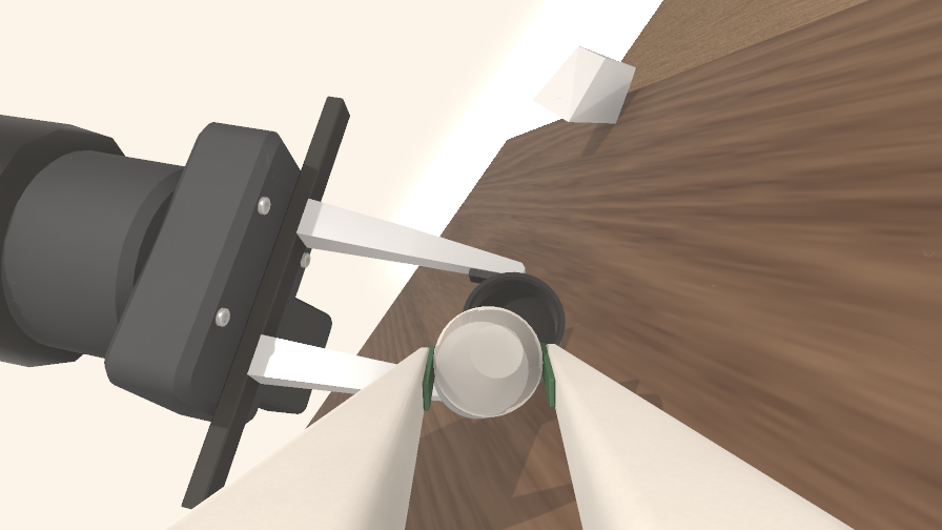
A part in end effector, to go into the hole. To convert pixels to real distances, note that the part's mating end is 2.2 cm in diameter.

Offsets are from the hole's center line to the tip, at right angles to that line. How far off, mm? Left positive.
9 mm
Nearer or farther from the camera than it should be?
nearer
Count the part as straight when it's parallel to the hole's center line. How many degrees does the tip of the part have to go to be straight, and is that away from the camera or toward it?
5.6°, toward the camera
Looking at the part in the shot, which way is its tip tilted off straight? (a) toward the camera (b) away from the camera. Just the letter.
b
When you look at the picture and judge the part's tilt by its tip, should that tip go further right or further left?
The tip should go further right.
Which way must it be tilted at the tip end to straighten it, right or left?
right
